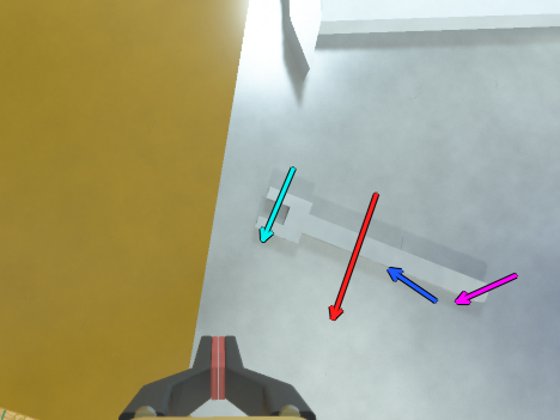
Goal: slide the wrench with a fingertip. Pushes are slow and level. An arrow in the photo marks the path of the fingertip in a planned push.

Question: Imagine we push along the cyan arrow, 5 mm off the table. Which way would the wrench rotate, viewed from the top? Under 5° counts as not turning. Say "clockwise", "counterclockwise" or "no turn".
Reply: counterclockwise
